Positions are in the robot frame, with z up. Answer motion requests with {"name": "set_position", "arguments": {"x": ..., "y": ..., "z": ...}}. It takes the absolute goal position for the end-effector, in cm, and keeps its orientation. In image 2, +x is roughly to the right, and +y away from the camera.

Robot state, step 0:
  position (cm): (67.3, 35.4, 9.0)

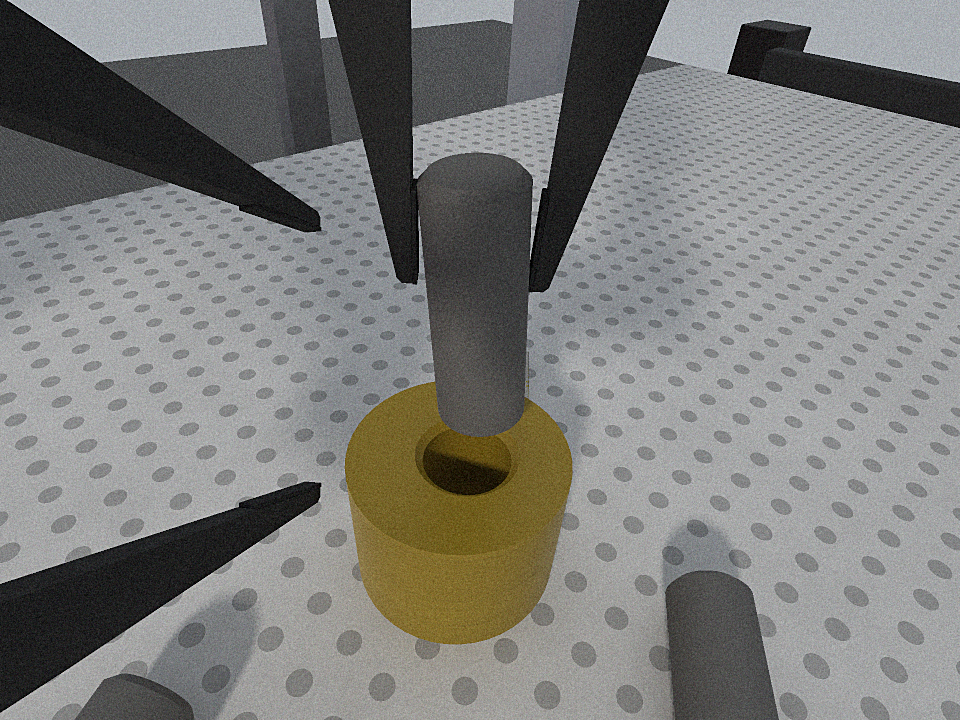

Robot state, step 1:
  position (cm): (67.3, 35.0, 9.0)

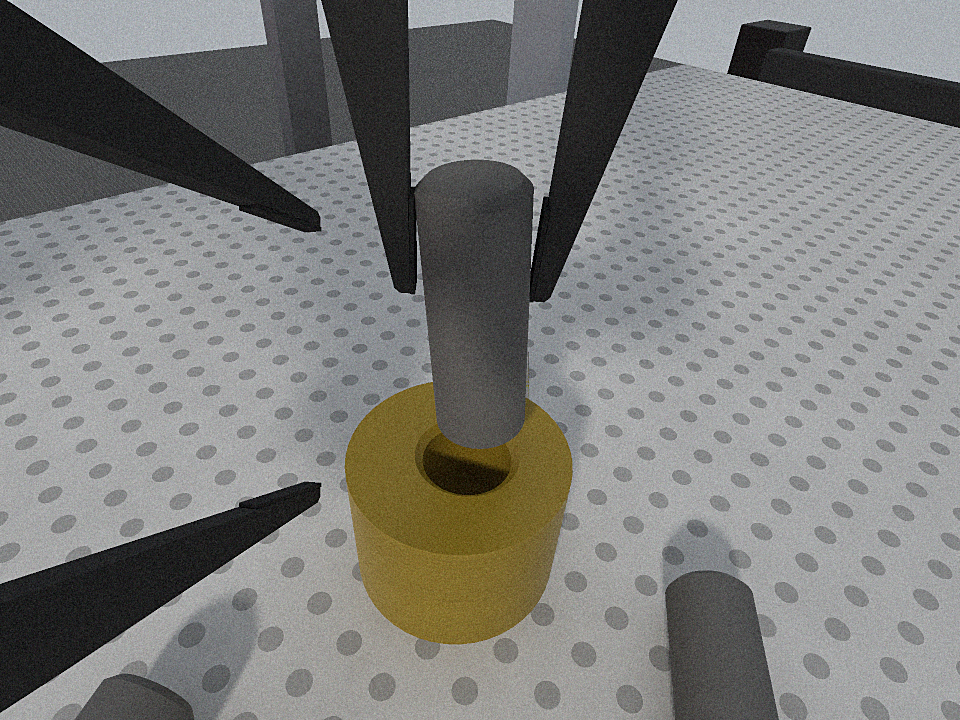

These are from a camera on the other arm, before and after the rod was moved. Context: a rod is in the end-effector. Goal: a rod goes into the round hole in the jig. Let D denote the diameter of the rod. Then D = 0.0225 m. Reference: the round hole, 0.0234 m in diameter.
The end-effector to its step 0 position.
{"name": "set_position", "arguments": {"x": 67.3, "y": 35.4, "z": 9.0}}
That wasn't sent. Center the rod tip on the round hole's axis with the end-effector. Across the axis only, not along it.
{"name": "set_position", "arguments": {"x": 67.0, "y": 34.6, "z": 9.0}}
